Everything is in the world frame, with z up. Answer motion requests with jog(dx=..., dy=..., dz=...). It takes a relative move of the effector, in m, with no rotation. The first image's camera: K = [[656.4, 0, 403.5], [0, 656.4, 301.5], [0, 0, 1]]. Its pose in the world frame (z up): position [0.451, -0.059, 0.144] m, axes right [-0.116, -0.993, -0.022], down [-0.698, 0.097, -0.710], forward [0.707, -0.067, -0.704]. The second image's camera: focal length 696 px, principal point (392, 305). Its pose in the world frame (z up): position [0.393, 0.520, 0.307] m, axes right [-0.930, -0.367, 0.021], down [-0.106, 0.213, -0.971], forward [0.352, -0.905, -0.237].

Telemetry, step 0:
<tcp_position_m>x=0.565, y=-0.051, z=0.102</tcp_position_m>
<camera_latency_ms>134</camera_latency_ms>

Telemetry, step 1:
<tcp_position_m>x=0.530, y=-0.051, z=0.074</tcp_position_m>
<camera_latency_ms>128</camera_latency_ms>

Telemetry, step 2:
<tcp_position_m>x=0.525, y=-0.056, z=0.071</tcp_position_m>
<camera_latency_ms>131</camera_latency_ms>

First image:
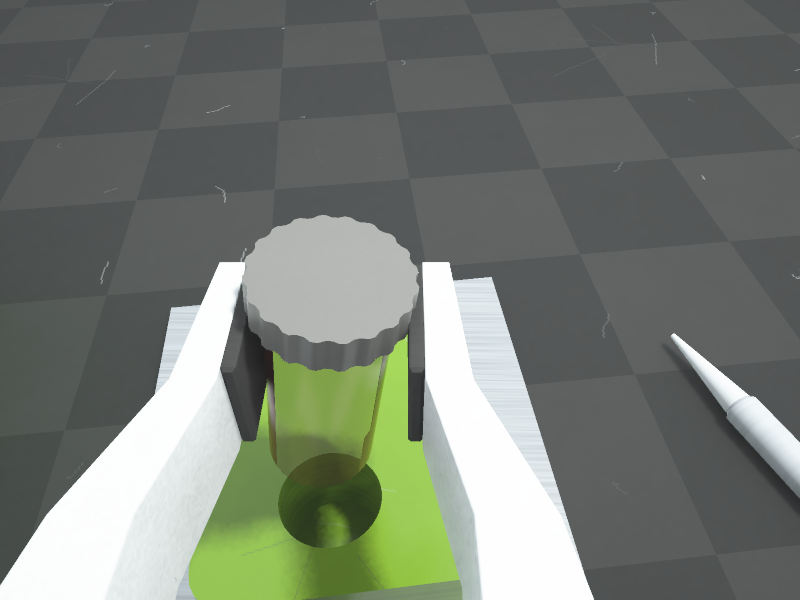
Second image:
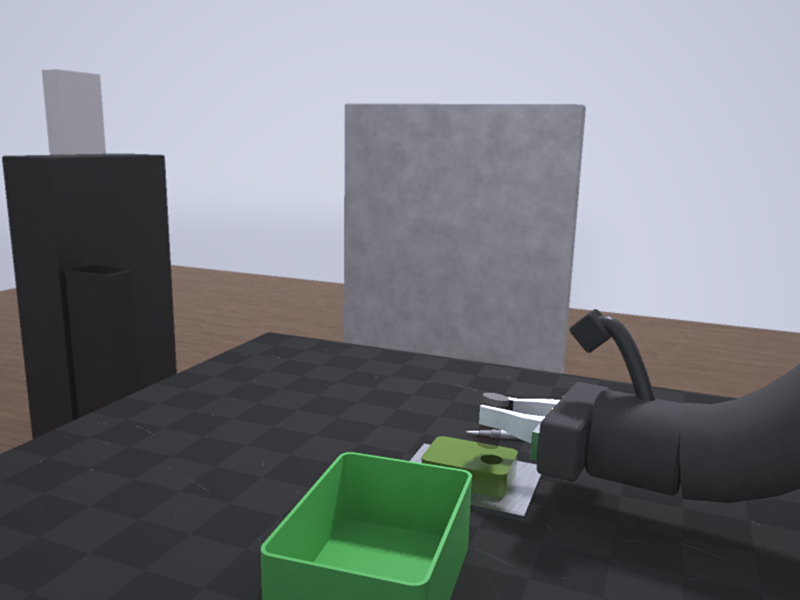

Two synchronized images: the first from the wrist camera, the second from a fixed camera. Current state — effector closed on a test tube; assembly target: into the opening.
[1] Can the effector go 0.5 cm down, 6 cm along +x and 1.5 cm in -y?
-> jog(dx=0.060, dy=-0.015, dz=-0.005)
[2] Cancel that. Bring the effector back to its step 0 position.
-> jog(dx=0.040, dy=0.005, dz=0.031)
